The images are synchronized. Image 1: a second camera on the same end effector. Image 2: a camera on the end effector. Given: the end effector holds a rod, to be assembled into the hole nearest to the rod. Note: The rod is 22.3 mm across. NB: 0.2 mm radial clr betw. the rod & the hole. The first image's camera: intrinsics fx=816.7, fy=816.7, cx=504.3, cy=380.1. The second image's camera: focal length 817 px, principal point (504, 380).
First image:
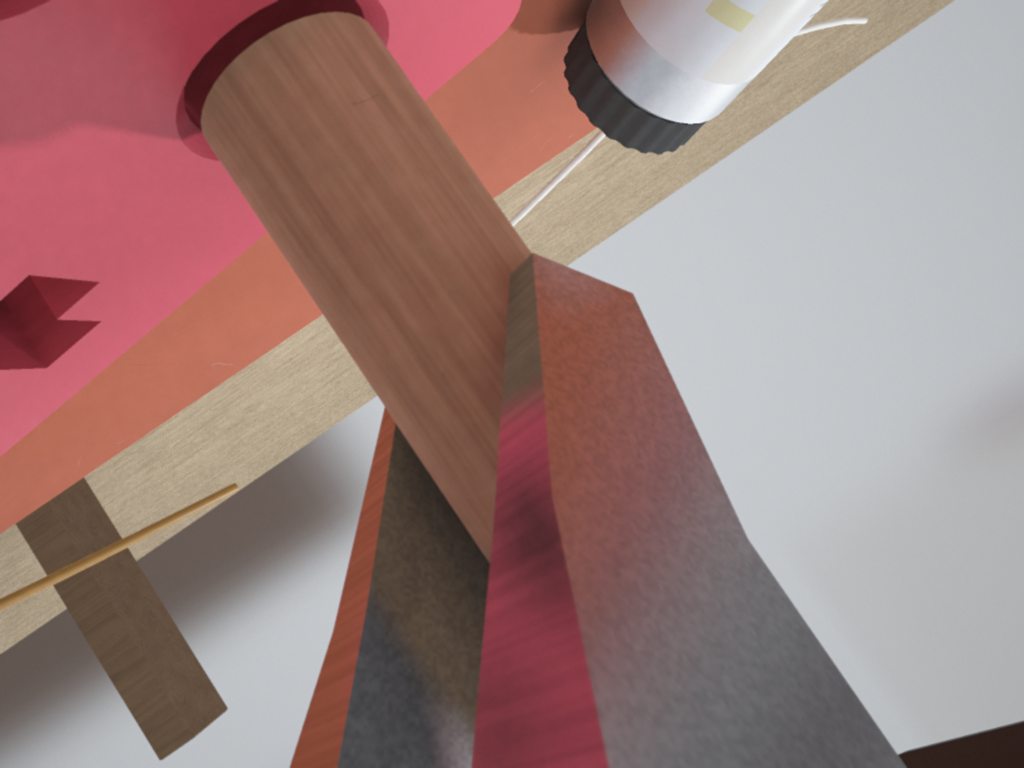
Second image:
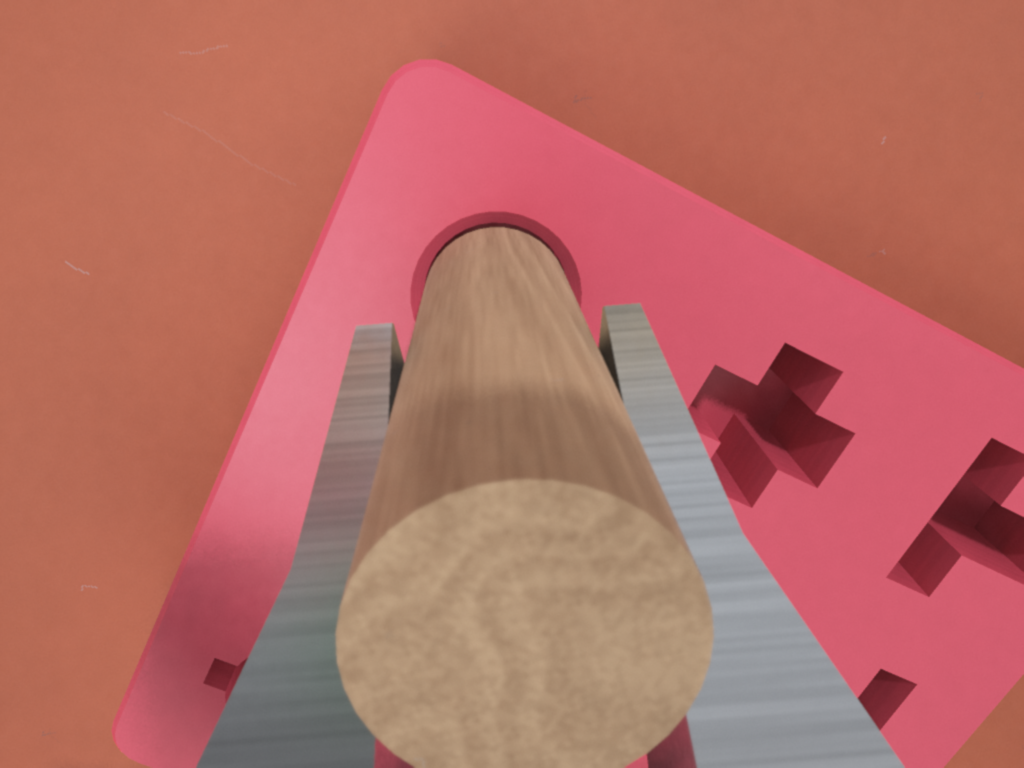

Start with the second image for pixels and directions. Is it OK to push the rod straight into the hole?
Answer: Yes. It's lined up and straight, so push it straight in.
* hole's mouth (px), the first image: (288, 81)
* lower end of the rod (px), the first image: (293, 89)
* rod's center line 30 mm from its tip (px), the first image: (443, 307)
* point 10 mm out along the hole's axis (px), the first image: (337, 152)
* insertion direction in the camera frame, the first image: [-0.57, -0.82, 0.10]
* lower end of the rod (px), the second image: (496, 299)
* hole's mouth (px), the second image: (496, 297)
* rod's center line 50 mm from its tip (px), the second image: (507, 426)
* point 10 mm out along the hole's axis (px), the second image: (497, 314)
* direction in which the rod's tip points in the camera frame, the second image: [-0.03, -0.34, 0.94]
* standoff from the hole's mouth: 1.1 mm
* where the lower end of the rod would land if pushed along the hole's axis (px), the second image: (496, 297)
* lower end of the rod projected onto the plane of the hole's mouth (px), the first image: (288, 81)
